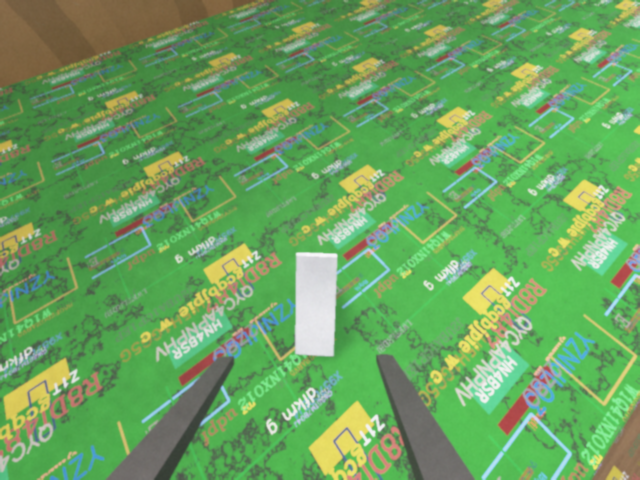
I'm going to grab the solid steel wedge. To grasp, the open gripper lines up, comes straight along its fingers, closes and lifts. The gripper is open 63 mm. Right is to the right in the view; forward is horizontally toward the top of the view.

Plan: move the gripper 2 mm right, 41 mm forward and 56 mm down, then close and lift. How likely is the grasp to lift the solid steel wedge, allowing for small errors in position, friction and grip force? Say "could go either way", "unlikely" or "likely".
could go either way

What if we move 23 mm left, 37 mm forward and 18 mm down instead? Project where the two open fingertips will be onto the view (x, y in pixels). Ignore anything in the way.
(215, 291) and (324, 289)

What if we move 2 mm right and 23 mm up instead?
(218, 356) and (392, 354)

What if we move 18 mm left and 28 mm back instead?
(177, 439) and (337, 437)

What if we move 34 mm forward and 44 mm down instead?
(264, 305) and (359, 304)
